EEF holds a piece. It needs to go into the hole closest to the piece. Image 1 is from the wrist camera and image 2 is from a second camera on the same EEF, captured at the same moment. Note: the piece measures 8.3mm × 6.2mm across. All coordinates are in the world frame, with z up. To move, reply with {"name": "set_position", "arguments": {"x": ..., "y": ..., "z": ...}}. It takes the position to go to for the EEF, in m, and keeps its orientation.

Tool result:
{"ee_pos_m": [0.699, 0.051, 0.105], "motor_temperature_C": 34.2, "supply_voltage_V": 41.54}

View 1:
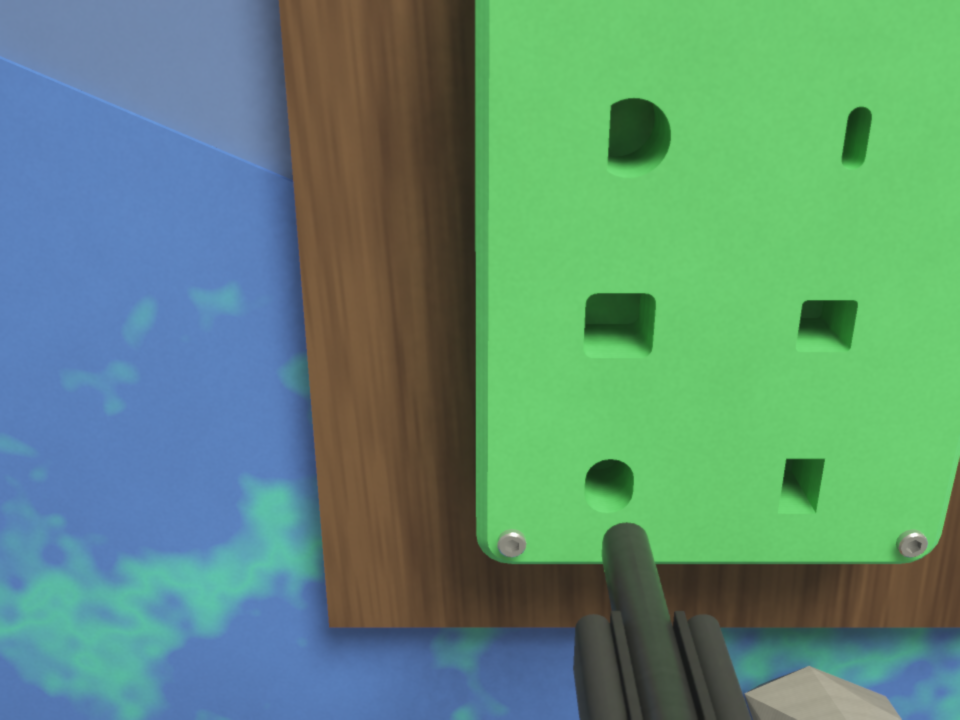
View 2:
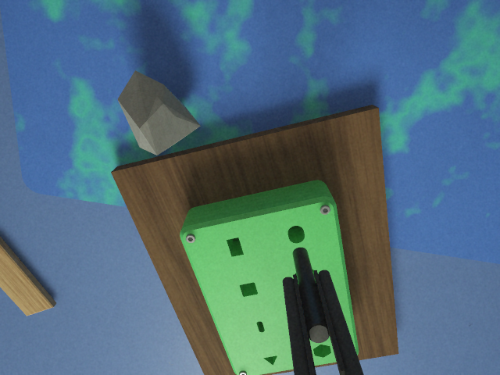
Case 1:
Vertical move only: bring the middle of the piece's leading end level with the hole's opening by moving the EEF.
{"name": "set_position", "arguments": {"x": 0.699, "y": 0.051, "z": 0.090}}
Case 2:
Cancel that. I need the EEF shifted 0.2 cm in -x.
{"name": "set_position", "arguments": {"x": 0.697, "y": 0.051, "z": 0.105}}
